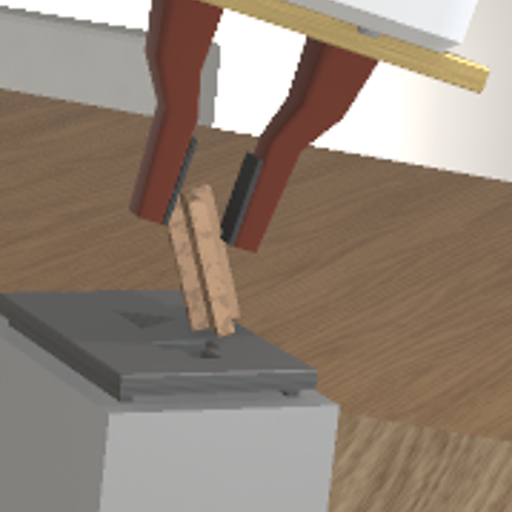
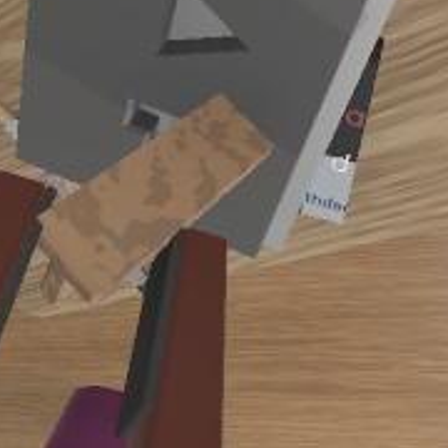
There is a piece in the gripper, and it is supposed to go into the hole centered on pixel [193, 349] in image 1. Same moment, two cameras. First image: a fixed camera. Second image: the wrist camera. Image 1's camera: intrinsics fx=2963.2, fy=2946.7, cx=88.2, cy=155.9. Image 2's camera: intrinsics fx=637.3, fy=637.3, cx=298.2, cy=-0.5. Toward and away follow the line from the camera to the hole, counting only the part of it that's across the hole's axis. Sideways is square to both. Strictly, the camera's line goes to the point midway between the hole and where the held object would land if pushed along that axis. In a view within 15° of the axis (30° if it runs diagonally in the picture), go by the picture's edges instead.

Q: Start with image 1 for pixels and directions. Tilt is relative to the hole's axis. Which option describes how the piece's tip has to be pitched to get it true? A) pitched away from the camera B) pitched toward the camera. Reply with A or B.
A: B
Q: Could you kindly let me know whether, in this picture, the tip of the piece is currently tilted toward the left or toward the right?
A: The tip is tilted toward the right.
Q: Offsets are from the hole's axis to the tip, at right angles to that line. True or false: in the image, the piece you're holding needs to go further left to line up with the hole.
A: True
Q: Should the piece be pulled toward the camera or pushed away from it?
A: pulled
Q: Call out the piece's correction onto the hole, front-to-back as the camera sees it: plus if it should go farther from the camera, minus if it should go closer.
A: -13.6 mm
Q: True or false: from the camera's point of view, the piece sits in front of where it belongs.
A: False
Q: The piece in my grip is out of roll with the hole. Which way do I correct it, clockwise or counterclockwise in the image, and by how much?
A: Counterclockwise, by 10°.
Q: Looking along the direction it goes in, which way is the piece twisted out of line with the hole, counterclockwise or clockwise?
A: It's twisted 10° clockwise out of line.
